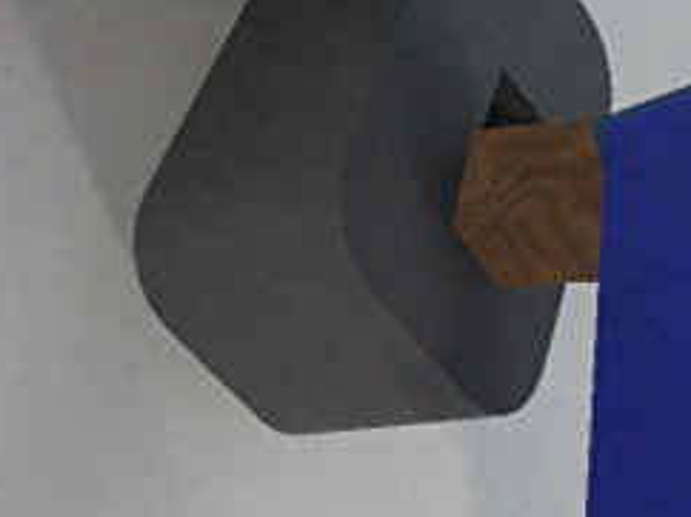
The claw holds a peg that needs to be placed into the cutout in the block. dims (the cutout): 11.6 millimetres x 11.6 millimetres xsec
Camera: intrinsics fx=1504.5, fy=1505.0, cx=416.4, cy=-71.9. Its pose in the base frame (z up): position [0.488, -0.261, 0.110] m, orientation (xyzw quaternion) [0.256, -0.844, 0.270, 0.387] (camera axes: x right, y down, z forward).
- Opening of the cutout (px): (520, 143)
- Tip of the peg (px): (485, 208)
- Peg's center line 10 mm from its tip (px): (581, 201)
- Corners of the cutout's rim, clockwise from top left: (505, 66), (560, 139), (535, 223), (476, 149)
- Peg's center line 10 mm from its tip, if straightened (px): (573, 191)
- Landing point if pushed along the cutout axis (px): (476, 209)
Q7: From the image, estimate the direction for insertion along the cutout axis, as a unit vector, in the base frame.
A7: [0.00, 0.00, -1.00]
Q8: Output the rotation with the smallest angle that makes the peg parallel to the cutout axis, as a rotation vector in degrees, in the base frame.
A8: [0, 10, 0]
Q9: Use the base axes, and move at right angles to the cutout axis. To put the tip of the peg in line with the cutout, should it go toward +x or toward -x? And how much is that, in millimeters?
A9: -x, 4.3 mm
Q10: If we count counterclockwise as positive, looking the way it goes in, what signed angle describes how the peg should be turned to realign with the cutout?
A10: -6.9°
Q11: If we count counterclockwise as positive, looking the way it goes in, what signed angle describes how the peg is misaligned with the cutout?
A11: 6.9°
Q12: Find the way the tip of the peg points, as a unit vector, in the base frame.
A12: [0.17, 0.00, -0.99]
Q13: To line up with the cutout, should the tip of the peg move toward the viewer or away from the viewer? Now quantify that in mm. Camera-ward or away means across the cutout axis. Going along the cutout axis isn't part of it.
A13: Away, 10.3 mm
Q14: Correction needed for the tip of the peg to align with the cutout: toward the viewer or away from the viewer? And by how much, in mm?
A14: Away, 10.3 mm
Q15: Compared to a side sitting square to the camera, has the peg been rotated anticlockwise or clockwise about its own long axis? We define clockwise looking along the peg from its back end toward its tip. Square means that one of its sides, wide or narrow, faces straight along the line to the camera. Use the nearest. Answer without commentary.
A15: Clockwise
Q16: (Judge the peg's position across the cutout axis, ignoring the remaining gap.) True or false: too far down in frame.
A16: True
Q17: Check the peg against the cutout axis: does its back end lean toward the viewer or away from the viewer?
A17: Away
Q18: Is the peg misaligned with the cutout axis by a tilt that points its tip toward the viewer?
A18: Yes
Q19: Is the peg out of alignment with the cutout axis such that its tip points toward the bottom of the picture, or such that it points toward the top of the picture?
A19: Up
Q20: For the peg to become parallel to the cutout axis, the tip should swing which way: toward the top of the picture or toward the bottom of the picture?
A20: Down
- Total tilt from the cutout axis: 9.8 degrees
